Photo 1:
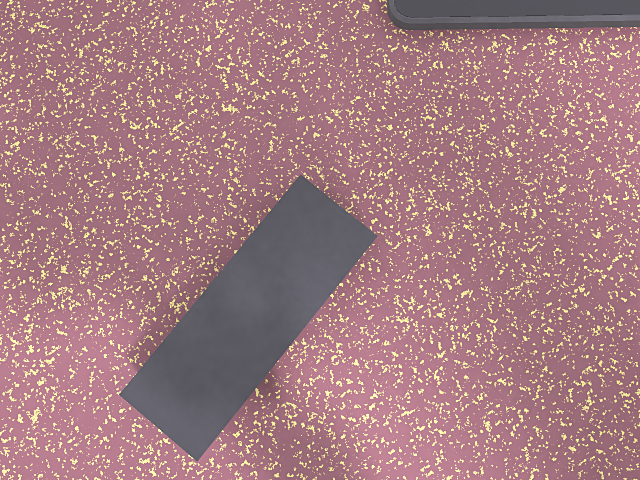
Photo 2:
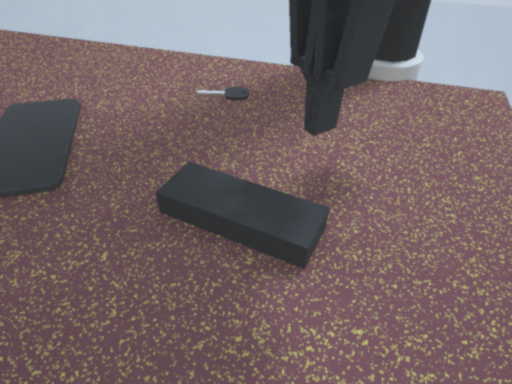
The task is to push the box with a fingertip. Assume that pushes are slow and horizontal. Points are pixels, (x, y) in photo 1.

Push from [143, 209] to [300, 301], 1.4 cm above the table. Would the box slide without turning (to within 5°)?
No
